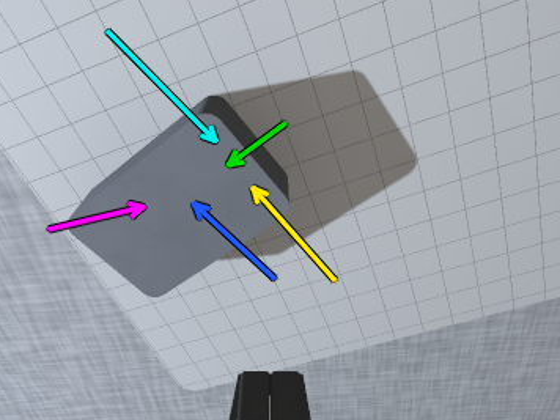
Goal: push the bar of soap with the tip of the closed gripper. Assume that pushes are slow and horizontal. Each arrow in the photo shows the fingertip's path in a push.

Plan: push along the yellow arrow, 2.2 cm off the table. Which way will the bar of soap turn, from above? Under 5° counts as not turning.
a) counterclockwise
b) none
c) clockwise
a
